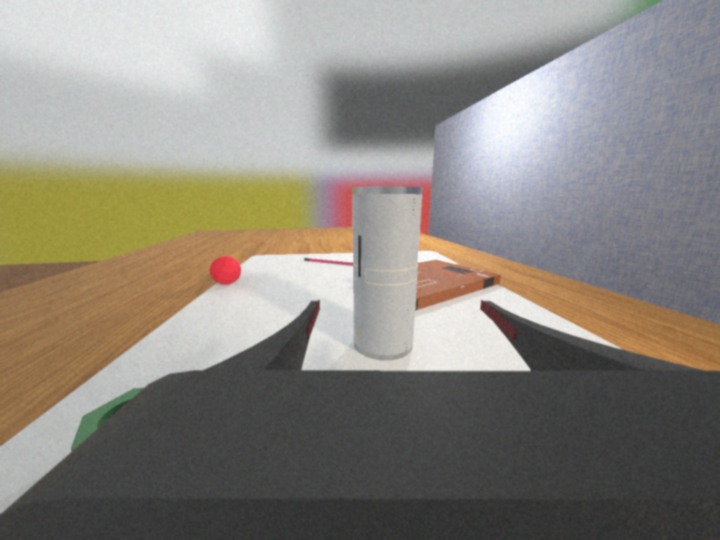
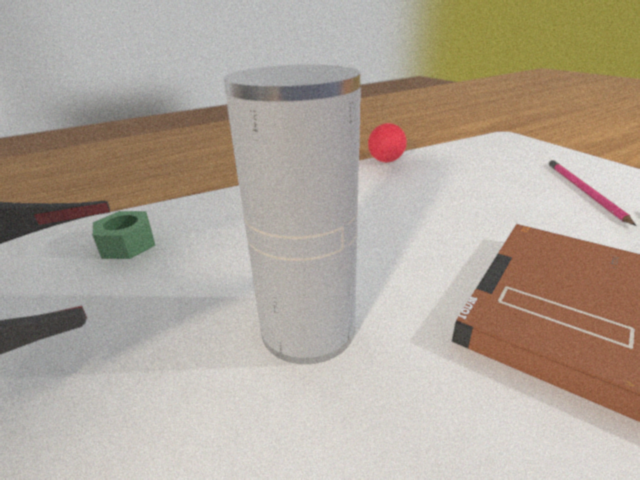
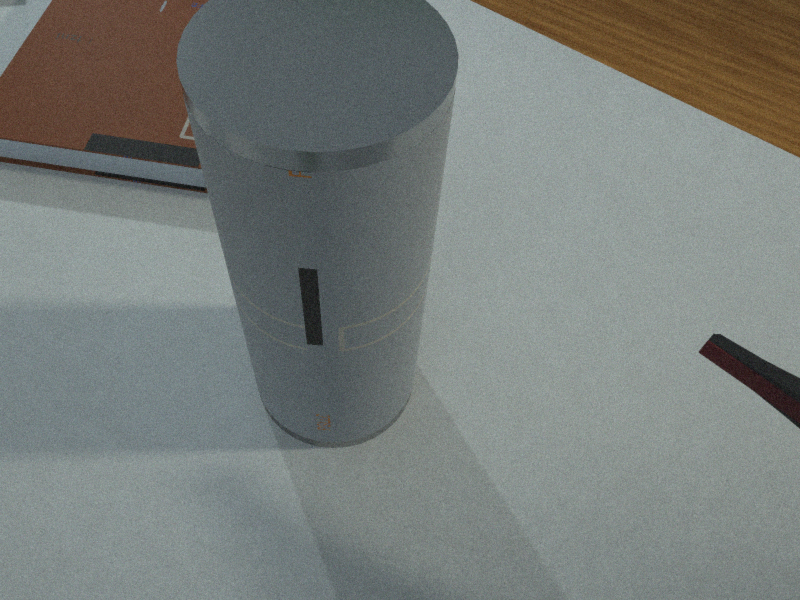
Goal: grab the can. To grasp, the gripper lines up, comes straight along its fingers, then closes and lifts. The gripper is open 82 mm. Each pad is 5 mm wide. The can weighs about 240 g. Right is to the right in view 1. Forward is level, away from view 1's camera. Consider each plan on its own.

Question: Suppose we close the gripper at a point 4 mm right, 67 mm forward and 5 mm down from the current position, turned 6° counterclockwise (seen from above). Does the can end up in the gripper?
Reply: No.

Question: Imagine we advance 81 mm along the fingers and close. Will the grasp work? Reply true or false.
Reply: true

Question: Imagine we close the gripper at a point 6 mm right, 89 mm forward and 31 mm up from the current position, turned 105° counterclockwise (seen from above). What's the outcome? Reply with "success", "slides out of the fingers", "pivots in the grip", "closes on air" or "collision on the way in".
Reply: success

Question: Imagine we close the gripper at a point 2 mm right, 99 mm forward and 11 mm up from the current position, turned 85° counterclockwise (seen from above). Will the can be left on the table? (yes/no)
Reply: no

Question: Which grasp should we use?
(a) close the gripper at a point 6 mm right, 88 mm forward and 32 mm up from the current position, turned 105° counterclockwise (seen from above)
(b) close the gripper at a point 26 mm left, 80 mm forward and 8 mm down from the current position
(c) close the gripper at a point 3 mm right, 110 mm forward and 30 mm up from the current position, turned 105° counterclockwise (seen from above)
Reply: (a)

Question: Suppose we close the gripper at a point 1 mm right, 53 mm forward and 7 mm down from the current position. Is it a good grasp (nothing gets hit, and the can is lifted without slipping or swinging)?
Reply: No.
